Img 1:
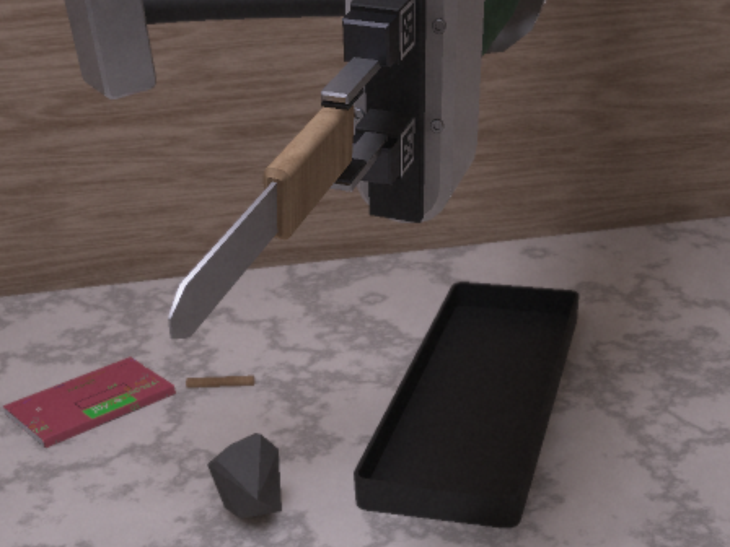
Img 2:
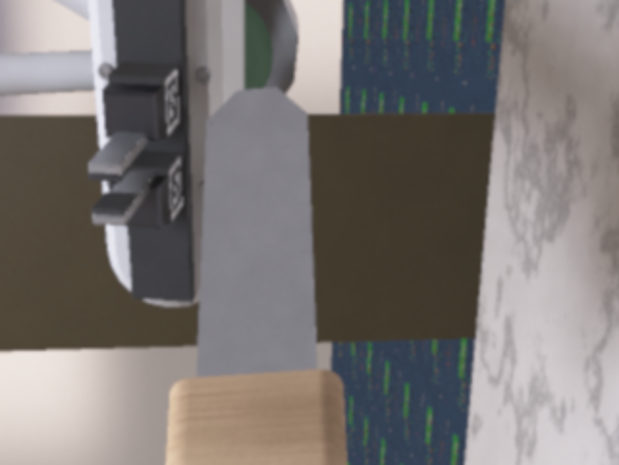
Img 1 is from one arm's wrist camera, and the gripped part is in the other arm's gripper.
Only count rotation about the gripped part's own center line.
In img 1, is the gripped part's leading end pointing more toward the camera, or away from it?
toward
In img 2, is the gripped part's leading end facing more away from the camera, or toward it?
away
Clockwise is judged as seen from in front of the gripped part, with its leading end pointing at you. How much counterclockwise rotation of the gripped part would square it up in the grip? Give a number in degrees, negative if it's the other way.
+5
